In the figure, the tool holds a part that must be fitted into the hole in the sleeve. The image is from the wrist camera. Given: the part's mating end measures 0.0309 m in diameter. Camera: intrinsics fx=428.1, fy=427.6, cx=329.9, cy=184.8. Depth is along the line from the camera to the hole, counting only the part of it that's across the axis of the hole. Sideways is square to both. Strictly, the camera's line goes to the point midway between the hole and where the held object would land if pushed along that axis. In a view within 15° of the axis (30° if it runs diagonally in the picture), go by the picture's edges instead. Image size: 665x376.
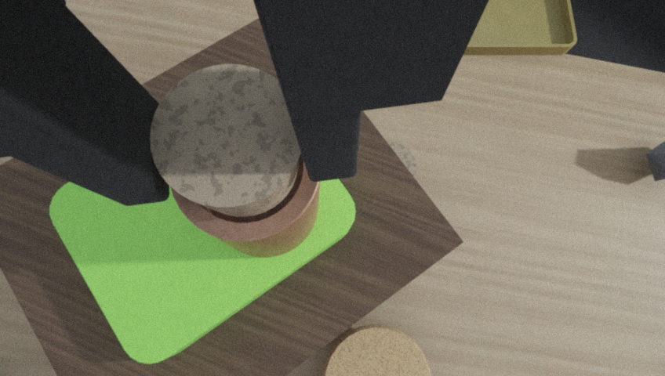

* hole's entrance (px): (245, 165)
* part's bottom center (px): (244, 163)
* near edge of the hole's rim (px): (271, 215)
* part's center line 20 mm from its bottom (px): (230, 137)
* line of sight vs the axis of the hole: 19 degrees
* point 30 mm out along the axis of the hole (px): (222, 122)
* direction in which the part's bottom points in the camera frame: [-0.04, 0.24, 0.97]
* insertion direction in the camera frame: [-0.04, 0.24, 0.97]
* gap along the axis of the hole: 1.8 mm
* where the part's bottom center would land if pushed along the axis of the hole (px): (245, 165)
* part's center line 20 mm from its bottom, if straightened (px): (230, 137)

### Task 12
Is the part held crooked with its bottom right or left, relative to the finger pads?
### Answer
left

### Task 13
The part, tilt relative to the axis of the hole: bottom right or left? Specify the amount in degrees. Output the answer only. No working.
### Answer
0 degrees
